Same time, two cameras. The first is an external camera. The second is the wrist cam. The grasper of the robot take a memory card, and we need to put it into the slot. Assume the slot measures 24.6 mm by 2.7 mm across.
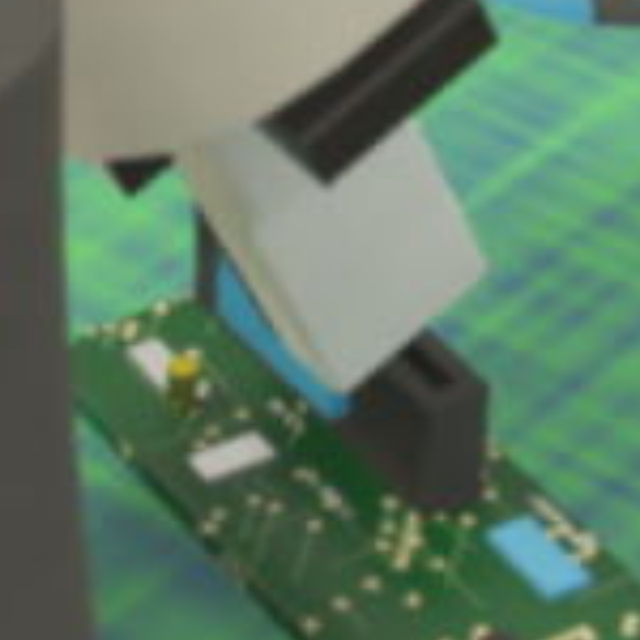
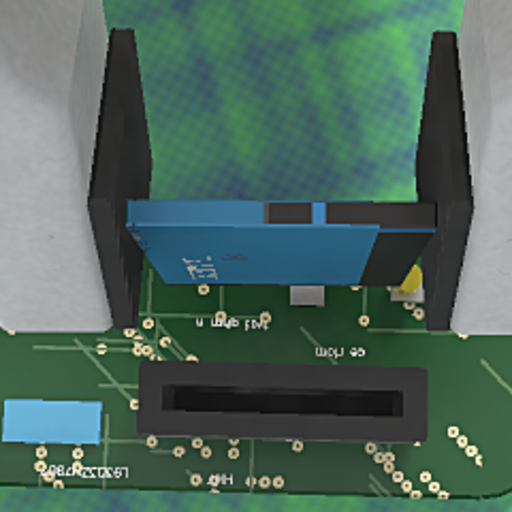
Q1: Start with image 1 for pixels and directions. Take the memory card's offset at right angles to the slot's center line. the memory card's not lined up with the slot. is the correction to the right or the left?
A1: to the right
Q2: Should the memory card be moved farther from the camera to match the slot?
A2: Yes
